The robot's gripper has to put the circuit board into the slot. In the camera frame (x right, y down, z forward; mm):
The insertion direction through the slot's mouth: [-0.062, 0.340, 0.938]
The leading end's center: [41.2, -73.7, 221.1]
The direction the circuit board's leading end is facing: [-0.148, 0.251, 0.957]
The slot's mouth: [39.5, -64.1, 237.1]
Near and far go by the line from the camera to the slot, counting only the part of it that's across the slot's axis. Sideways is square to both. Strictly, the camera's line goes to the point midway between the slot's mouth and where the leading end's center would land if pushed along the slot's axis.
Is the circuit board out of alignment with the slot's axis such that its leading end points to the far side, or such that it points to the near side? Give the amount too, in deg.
far side, 3.2 degrees
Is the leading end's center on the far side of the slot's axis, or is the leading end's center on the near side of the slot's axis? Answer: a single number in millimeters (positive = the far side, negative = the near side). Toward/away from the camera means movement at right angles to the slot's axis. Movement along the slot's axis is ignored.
3.6
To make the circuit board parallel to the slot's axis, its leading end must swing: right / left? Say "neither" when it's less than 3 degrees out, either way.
right
